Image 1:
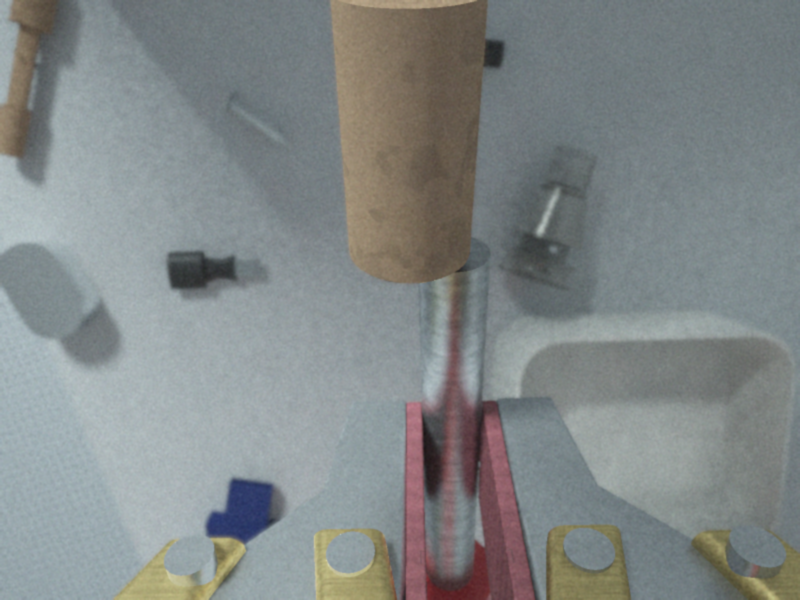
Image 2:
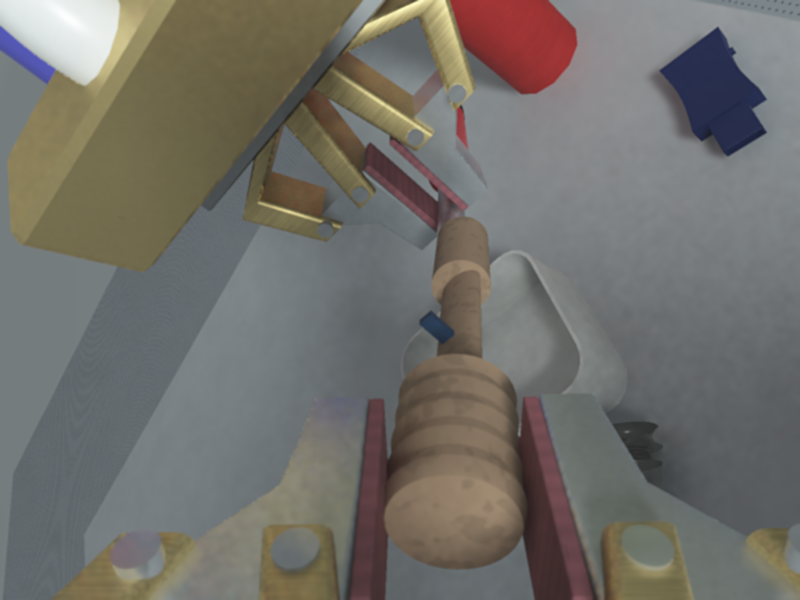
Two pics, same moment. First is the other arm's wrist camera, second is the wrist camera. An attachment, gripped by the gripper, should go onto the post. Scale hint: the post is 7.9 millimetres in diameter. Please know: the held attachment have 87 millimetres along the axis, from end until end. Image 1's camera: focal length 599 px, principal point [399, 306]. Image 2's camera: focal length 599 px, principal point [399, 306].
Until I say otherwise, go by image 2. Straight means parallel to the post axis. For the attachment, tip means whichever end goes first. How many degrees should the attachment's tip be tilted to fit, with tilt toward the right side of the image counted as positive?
-2.5°
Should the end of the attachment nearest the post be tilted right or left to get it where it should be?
left
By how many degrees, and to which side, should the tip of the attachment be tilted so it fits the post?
2.5° to the left
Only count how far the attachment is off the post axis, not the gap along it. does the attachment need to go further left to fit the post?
yes
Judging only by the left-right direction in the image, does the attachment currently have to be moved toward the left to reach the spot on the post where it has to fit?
Yes
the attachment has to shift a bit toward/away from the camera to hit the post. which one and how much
away, 4.2 mm
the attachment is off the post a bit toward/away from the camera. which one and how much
toward, 4.2 mm
